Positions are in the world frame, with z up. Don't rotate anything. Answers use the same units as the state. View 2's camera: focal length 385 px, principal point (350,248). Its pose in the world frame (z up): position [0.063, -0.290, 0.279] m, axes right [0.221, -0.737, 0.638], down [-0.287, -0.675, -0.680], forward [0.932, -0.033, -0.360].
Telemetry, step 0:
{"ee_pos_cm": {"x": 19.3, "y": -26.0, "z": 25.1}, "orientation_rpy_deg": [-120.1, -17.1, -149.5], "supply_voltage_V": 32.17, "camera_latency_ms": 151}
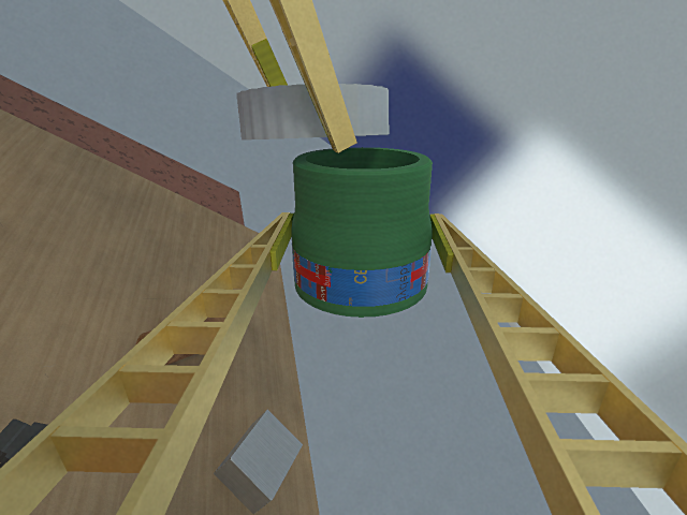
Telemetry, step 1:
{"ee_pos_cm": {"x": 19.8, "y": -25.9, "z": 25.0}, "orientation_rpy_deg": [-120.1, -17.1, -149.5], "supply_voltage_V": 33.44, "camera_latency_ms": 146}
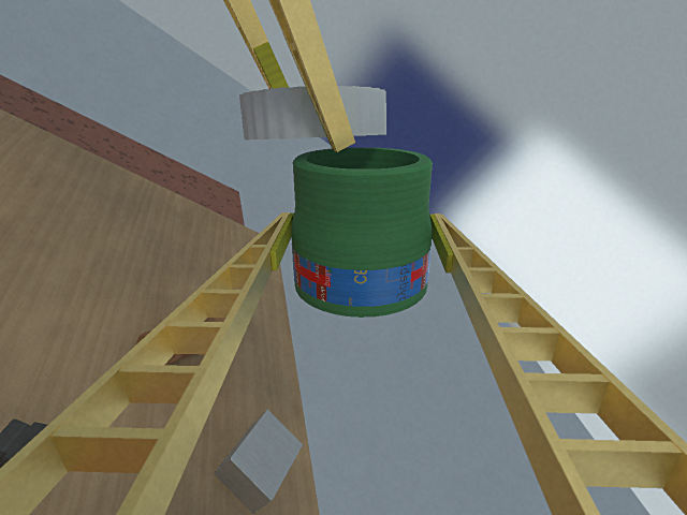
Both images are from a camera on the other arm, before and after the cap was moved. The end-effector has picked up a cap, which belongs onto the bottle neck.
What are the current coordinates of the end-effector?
{"x": 19.8, "y": -25.9, "z": 25.0}
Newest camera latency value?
146 ms
